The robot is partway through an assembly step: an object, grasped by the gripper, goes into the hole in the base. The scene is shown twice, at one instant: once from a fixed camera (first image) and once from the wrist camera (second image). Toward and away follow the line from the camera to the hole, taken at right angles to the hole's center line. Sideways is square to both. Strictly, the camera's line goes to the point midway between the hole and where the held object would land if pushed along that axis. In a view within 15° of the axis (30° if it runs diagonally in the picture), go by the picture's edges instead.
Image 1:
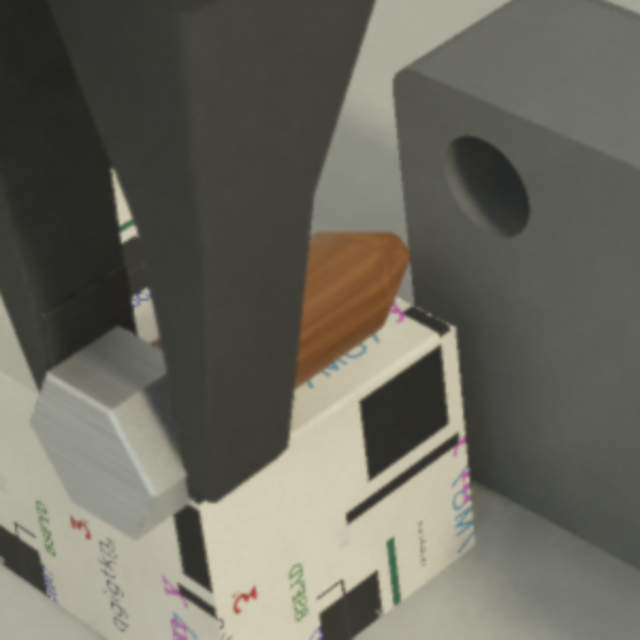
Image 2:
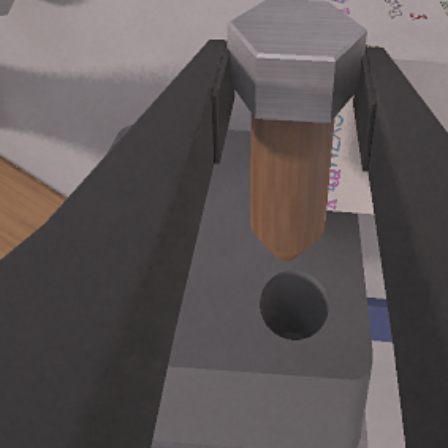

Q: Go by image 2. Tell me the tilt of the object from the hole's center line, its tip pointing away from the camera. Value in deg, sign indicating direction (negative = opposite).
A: 0

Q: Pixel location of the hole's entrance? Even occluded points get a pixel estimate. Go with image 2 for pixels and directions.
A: (294, 302)

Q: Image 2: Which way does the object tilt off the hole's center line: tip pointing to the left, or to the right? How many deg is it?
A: 0 deg

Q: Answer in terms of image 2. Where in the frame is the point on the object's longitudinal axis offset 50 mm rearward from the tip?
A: (296, 38)

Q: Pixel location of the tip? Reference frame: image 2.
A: (286, 249)

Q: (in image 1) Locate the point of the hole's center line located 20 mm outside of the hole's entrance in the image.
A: (385, 256)

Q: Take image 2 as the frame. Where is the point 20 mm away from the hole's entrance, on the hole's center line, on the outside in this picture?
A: (297, 240)

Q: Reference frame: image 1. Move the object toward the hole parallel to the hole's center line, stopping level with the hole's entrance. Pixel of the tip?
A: (497, 178)

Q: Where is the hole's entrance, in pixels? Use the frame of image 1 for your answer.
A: (486, 187)

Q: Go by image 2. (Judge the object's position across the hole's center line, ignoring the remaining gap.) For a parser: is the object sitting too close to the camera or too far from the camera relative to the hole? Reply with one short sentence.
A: It is too close to the camera.

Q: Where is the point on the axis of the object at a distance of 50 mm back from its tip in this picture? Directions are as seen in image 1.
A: (106, 447)

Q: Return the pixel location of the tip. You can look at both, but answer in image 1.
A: (394, 249)

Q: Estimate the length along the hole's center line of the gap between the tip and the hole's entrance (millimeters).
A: 20 mm

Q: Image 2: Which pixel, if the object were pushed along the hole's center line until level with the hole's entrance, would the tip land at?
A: (283, 313)

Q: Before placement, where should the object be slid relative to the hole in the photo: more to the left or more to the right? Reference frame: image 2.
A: It should be slid more to the right.
